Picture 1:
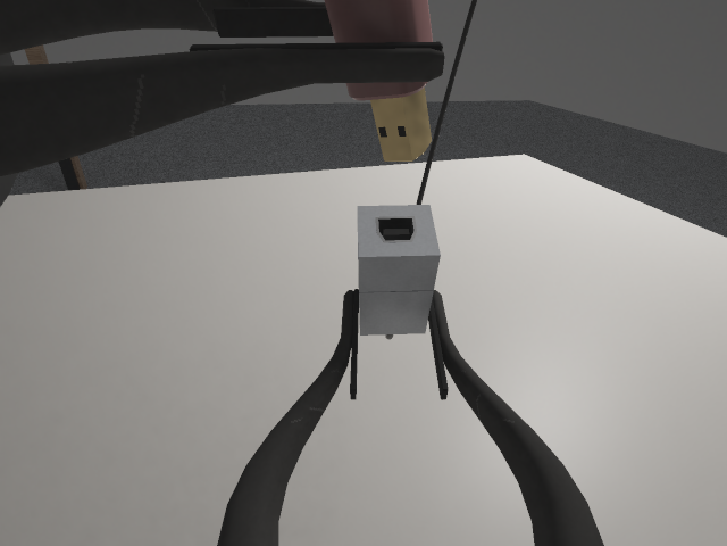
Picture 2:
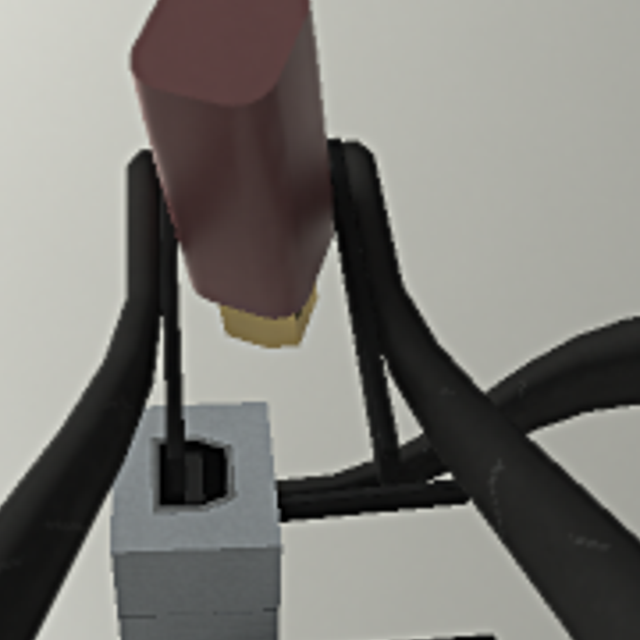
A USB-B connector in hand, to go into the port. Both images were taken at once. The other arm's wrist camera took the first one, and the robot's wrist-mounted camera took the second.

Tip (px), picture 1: (405, 151)
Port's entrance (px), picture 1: (396, 229)
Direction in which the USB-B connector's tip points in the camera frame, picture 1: [0.23, 0.72, 0.65]
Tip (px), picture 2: (274, 312)
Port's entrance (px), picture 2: (192, 473)
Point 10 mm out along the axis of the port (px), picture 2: (190, 418)
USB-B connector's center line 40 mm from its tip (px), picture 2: (227, 67)
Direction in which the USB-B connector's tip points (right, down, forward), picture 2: [0.16, 0.61, 0.78]
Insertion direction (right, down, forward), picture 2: [0.04, 0.78, 0.62]
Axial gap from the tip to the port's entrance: 27 mm
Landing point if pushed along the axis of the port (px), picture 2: (270, 474)
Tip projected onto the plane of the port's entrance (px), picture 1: (397, 254)
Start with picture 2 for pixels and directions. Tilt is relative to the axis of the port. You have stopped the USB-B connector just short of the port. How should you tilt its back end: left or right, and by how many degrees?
Right, 6.5°
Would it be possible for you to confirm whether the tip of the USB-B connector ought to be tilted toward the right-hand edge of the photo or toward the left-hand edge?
It ought to be tilted toward the left-hand edge.
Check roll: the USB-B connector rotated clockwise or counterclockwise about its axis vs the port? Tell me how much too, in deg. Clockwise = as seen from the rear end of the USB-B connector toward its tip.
Clockwise, 25.5°
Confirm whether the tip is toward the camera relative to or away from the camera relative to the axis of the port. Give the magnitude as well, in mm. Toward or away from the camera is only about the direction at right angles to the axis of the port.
0 mm
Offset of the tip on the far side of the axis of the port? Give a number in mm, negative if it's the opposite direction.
0
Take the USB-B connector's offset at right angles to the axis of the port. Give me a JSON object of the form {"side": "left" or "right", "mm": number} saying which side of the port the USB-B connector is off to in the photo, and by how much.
{"side": "right", "mm": 9}
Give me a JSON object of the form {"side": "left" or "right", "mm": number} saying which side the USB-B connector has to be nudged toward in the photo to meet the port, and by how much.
{"side": "left", "mm": 9}
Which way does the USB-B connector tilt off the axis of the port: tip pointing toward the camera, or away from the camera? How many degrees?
Away, 13.9°
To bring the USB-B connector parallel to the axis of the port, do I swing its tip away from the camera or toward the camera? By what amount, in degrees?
Toward, 13.9°
